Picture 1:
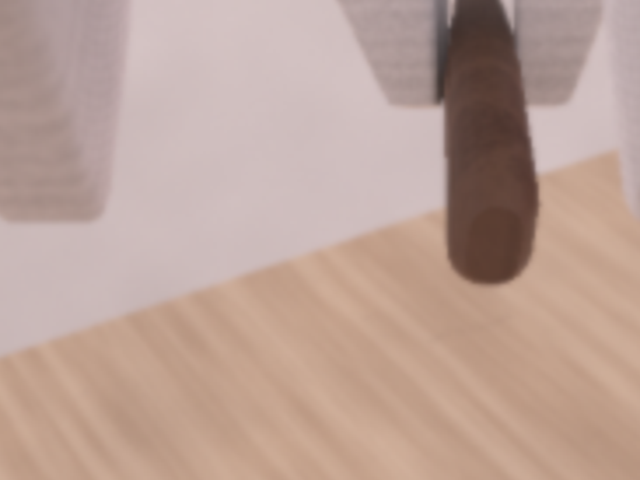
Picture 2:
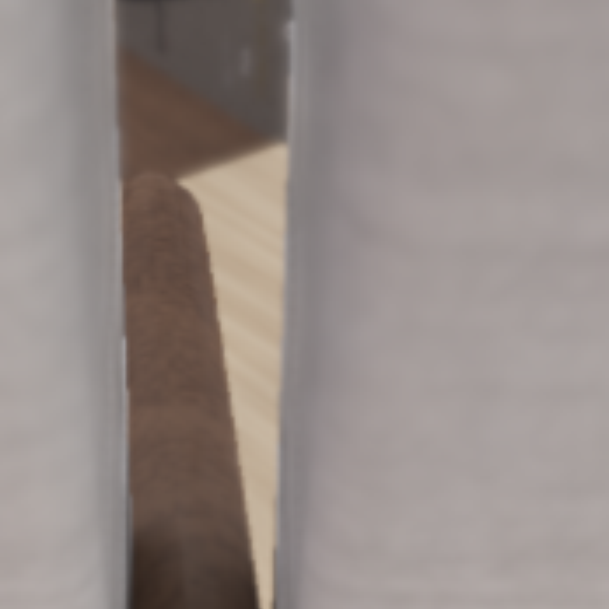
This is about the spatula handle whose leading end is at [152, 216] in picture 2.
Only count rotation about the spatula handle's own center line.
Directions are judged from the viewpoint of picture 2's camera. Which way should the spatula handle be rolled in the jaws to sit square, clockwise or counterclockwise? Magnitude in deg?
Clockwise, 9 degrees
